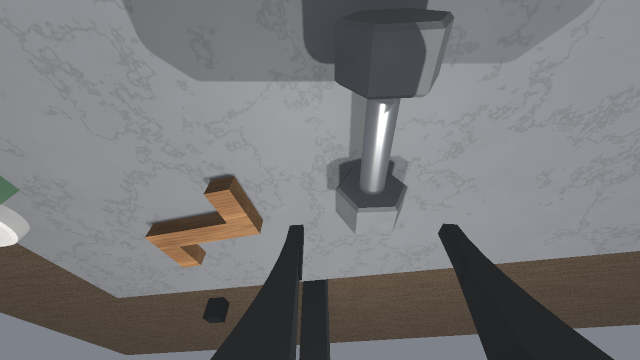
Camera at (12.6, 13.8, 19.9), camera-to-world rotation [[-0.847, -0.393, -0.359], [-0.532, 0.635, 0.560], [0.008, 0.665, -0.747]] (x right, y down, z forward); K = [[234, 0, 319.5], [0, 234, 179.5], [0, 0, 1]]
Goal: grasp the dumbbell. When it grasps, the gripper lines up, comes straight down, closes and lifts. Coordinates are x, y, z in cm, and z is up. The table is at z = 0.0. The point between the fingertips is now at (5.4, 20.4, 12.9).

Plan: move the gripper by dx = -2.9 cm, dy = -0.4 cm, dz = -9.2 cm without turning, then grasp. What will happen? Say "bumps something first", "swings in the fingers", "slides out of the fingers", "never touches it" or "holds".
slides out of the fingers

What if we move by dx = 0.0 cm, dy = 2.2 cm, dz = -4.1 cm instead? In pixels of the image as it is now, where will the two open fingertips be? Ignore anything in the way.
(290, 196) and (389, 195)

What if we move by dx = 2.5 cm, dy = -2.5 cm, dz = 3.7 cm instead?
(263, 265) and (507, 263)

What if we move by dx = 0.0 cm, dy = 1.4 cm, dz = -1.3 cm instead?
(293, 222) and (411, 222)

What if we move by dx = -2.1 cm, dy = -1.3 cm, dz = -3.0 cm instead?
(348, 187) and (461, 187)
